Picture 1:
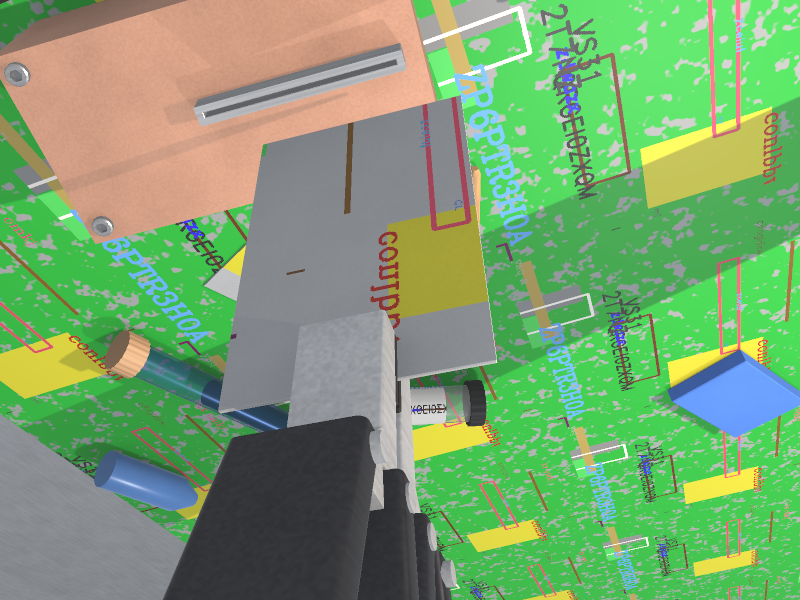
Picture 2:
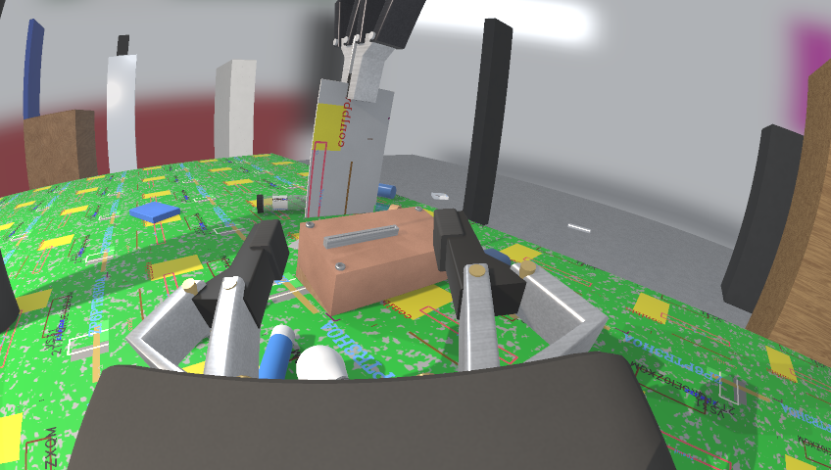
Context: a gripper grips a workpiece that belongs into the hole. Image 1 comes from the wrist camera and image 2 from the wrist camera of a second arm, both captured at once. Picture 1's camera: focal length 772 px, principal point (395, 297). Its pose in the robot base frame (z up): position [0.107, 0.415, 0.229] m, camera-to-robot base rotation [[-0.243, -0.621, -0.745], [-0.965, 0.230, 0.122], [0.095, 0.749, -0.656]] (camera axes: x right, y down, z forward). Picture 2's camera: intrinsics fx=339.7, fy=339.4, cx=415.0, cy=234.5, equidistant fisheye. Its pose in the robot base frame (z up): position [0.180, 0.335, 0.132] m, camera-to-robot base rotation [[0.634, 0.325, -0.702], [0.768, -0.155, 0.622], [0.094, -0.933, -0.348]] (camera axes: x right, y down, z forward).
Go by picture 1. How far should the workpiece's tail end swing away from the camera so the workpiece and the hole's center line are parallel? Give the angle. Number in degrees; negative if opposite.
-12
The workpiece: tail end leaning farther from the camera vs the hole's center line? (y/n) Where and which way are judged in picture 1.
yes
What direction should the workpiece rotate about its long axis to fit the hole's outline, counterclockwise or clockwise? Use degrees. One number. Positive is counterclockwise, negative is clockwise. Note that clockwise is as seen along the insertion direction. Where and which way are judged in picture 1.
-1
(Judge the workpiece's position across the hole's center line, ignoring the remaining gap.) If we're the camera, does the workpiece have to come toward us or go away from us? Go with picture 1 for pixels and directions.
toward us
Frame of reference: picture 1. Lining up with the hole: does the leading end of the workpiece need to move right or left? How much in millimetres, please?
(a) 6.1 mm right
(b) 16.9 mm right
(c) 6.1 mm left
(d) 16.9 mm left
d
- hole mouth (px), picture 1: (298, 89)
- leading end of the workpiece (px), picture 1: (359, 121)
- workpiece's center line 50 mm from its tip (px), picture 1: (356, 253)
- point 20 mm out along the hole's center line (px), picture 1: (293, 117)
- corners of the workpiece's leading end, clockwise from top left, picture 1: (267, 143), (455, 96), (456, 98), (269, 145)
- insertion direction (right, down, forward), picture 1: [-0.03, -0.57, 0.82]
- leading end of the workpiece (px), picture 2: (341, 214)
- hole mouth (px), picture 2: (363, 232)
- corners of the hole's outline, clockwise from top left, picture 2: (329, 237), (393, 226), (394, 227), (330, 239)
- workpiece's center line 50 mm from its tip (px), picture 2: (351, 140)
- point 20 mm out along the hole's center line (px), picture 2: (368, 207)
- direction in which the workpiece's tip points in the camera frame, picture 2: [-0.18, 0.92, 0.34]
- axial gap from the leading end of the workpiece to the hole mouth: 11.2 mm
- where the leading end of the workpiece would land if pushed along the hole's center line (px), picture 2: (339, 228)
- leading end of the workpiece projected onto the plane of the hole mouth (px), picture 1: (360, 105)
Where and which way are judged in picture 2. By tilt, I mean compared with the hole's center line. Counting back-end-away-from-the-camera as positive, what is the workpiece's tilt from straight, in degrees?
12 degrees
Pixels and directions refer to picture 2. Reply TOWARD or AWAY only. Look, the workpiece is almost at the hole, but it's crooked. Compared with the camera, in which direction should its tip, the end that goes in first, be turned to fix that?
AWAY
